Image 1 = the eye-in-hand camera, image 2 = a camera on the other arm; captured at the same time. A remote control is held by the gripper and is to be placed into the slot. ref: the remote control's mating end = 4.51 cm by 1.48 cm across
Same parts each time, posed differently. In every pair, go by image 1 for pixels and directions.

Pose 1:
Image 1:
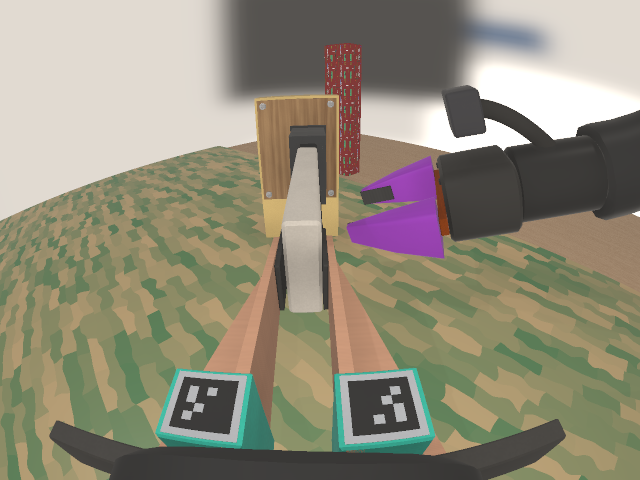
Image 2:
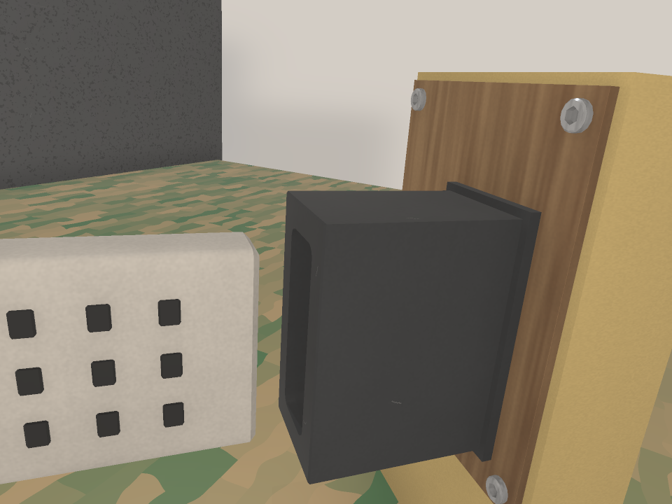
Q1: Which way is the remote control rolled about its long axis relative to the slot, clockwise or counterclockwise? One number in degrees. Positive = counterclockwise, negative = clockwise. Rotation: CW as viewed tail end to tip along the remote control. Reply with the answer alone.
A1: 0
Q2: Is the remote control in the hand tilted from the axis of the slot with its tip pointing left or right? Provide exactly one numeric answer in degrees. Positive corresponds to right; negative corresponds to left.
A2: 0
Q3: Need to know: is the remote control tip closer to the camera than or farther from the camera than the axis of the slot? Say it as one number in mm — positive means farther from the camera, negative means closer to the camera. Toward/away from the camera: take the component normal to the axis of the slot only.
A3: 0.0
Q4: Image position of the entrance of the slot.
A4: (308, 171)

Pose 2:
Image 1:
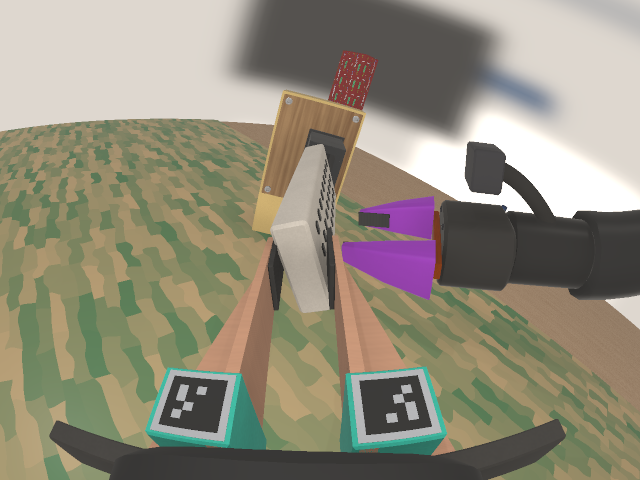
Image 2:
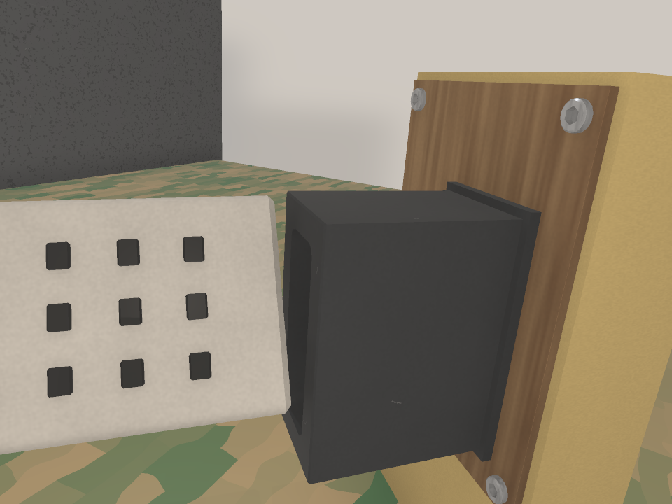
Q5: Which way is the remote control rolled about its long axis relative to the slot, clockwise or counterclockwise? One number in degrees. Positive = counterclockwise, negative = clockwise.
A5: 29
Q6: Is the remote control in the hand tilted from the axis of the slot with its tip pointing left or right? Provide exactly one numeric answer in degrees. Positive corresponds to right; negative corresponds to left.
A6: 4
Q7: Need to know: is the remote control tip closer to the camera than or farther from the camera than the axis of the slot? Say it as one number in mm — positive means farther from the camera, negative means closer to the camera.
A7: -7.6
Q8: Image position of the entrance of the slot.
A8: (318, 180)

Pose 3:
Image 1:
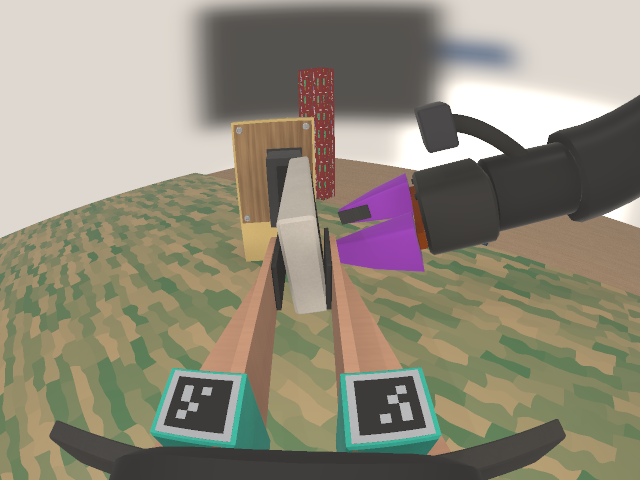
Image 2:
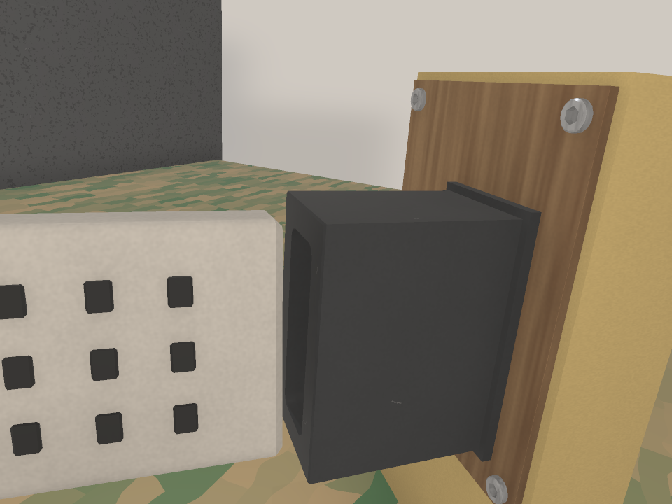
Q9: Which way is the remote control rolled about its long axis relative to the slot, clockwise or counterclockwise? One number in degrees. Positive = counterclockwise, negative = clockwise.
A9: 6
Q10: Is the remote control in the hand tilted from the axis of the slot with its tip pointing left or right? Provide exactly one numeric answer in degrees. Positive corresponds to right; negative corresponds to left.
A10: 3
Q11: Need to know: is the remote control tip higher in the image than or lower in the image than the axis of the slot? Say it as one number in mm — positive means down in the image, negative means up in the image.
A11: -8.7
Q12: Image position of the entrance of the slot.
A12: (285, 193)
